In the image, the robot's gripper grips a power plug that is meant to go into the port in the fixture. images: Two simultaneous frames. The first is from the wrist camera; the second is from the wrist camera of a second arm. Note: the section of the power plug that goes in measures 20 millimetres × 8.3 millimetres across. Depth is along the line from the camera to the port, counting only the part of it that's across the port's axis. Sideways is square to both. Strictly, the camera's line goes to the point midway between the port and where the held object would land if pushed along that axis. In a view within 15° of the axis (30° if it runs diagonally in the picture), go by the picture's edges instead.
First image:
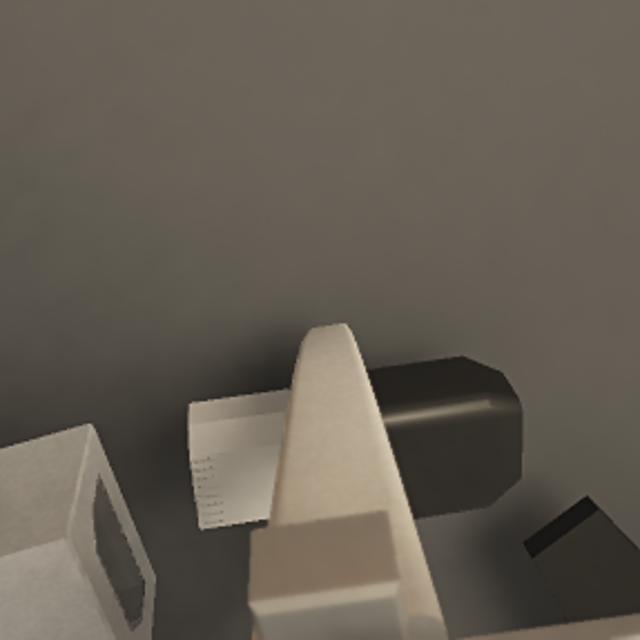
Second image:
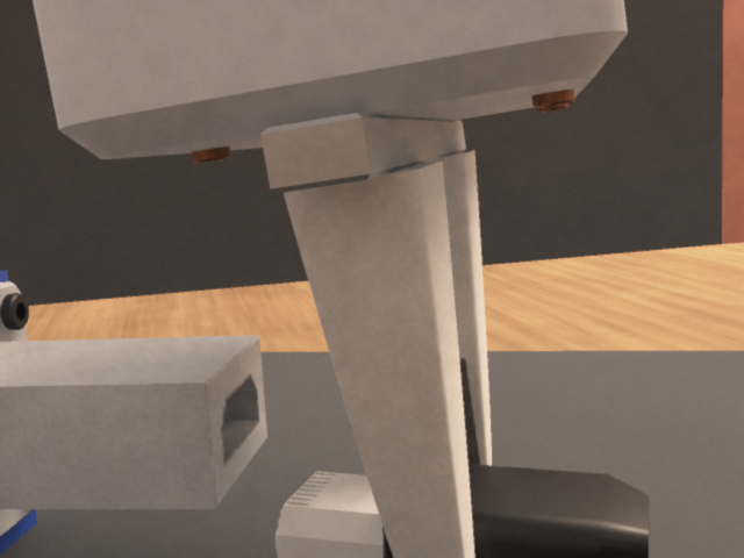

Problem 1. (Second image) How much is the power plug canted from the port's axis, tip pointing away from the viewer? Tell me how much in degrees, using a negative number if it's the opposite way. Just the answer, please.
9
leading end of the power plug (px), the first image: [194, 473]
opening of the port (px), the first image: [118, 559]
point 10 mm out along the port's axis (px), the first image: [188, 539]
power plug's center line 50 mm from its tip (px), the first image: [492, 427]
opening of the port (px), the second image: [240, 413]
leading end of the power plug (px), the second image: [300, 512]
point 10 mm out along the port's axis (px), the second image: [301, 413]
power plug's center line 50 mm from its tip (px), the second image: [627, 543]
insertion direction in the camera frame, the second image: [-0.99, 0.03, 0.13]
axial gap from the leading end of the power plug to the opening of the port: 9.5 mm
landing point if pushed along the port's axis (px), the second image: [242, 512]
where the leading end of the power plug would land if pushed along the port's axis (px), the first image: [137, 490]
